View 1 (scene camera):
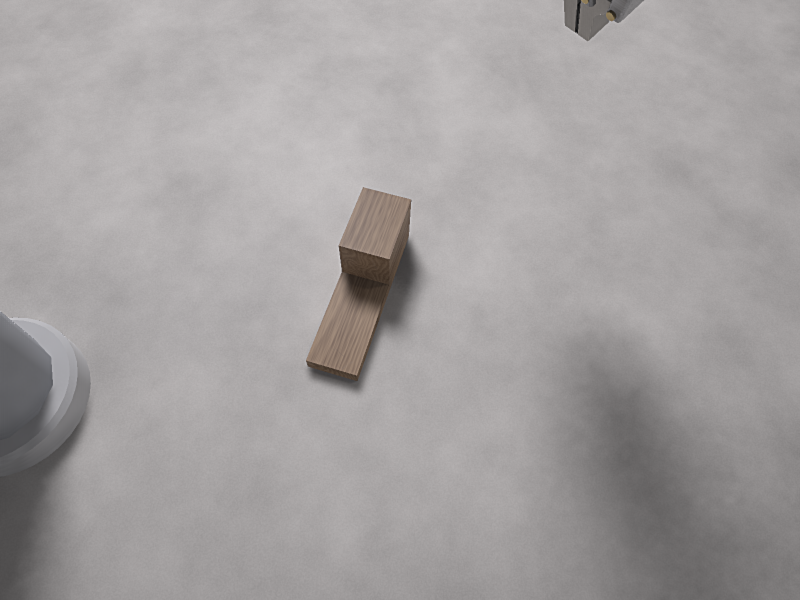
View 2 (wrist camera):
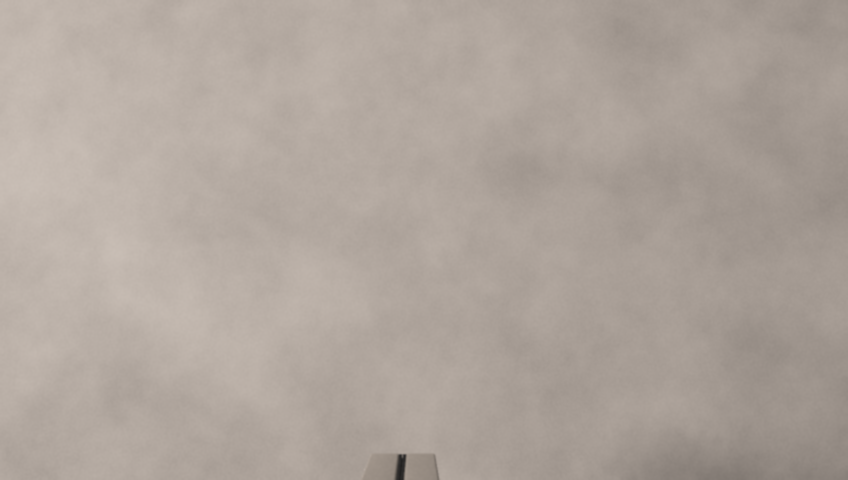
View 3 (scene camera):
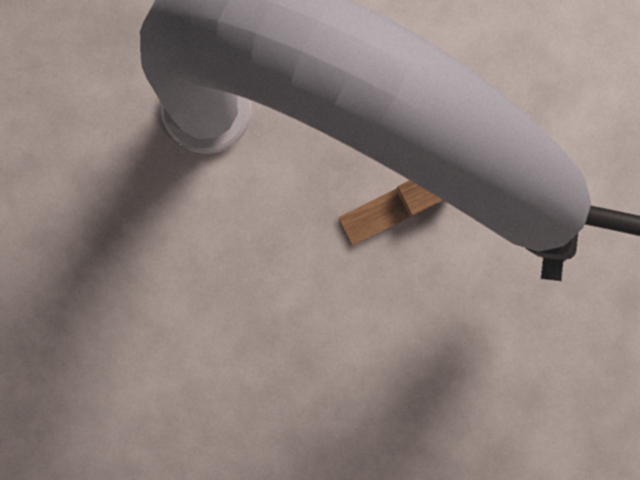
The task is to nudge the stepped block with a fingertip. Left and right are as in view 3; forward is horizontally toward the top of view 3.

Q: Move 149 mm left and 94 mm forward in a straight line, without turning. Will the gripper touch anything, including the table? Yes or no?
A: No
